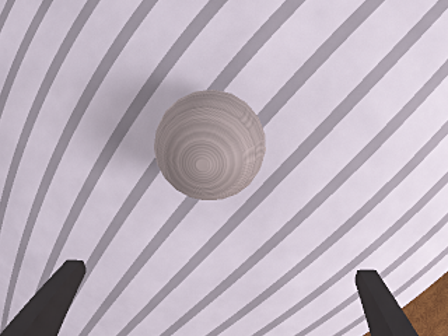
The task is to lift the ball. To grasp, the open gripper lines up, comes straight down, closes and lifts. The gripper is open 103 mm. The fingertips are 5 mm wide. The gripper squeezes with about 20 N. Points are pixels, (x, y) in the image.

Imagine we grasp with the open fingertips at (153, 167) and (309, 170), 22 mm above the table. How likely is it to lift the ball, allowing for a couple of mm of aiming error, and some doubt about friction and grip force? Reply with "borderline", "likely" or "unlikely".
borderline
